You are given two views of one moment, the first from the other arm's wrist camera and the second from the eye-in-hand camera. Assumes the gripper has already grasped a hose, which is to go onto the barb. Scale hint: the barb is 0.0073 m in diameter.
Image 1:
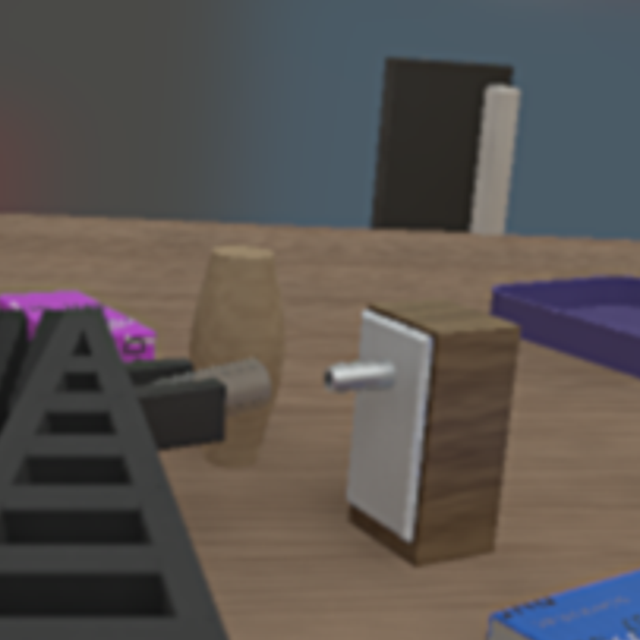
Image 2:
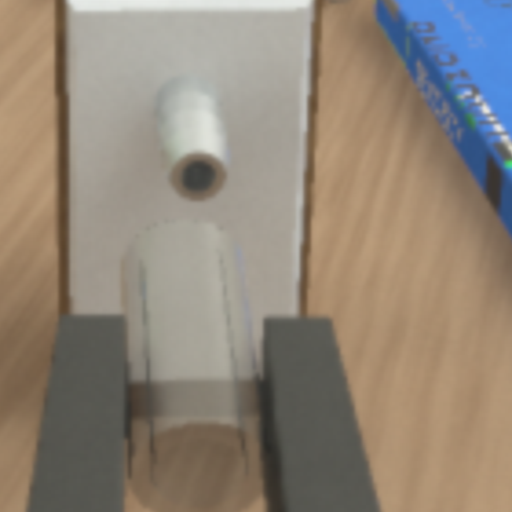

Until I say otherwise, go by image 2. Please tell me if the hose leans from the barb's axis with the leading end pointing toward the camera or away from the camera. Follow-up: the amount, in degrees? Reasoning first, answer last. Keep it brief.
If it were straight, the hose would be seen about 32° from end-on
It's seen about 41° from end-on
Its rear end leans 41 - 32 = 9° away from the camera, so its leading end points toward the camera
Answer: 9° toward
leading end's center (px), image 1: [259, 382]
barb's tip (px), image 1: [328, 379]
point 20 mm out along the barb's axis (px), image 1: [253, 387]
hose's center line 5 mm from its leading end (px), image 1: [240, 387]
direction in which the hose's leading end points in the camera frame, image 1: [0.86, -0.21, 0.46]
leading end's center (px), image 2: [181, 265]
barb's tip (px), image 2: [198, 176]
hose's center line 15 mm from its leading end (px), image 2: [191, 381]
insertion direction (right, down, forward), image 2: [-0.05, -0.37, 0.93]
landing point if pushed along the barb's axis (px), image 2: [171, 176]
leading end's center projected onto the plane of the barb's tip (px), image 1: [322, 376]
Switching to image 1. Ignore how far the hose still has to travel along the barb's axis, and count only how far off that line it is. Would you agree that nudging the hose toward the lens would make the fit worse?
No
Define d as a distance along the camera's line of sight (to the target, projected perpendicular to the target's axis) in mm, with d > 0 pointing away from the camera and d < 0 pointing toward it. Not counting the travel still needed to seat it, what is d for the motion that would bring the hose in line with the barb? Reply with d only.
-2.6
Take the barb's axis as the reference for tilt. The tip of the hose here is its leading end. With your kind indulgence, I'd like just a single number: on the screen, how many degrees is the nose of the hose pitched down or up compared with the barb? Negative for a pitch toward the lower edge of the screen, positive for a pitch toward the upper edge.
+8°
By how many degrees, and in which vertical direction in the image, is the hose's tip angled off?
8° up
